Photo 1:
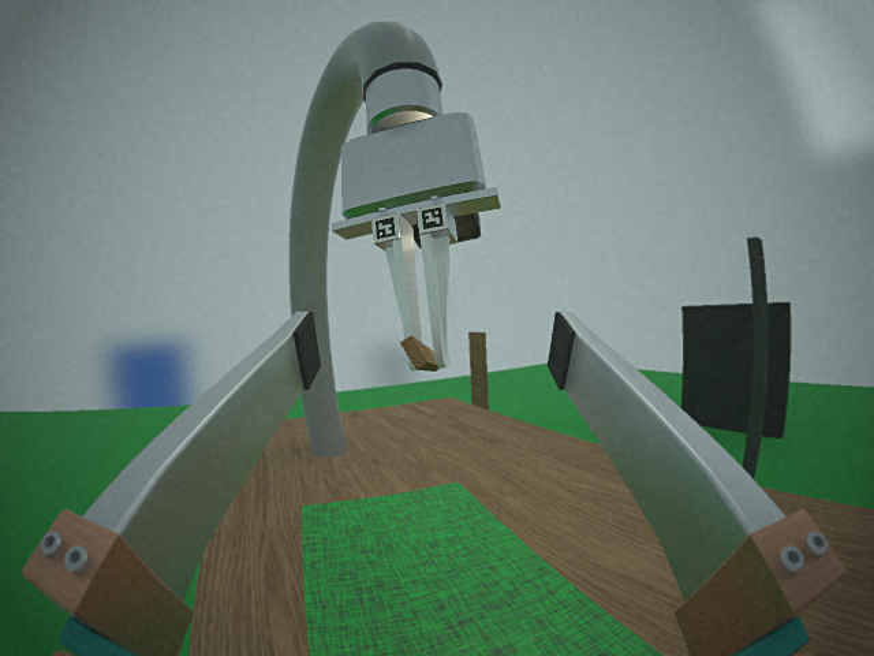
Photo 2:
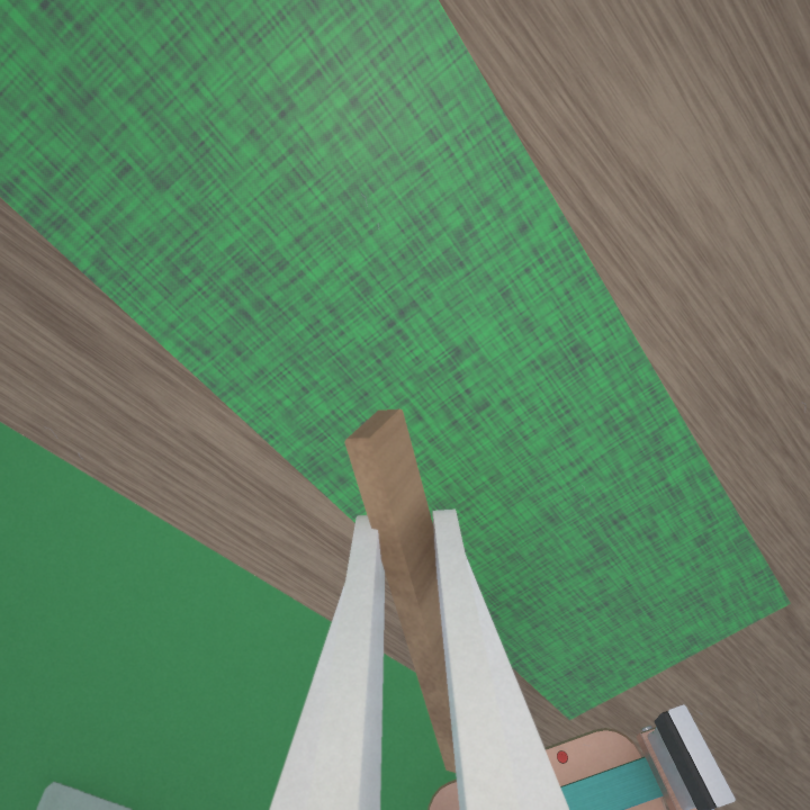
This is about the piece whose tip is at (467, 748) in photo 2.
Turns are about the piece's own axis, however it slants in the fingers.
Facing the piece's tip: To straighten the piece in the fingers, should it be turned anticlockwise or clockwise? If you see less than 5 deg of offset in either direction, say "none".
Clockwise
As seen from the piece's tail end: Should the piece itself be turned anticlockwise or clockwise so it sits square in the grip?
Anticlockwise
